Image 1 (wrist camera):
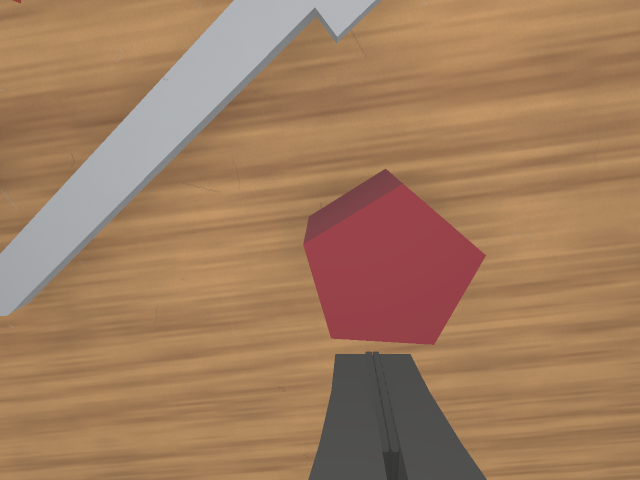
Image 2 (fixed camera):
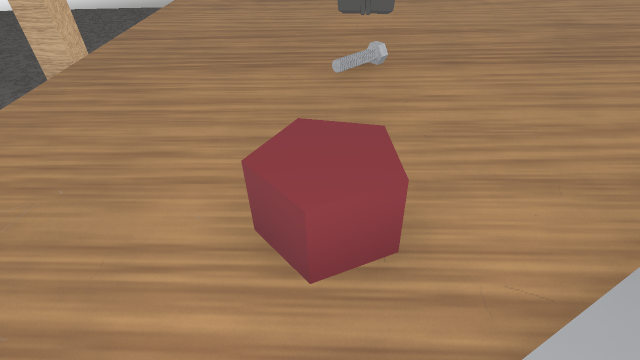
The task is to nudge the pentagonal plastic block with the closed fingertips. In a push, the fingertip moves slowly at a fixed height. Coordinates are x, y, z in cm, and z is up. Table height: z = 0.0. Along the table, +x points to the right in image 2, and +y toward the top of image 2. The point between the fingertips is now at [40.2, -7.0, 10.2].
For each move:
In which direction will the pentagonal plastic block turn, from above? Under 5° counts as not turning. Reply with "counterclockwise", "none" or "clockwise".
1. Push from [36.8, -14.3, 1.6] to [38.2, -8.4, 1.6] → none
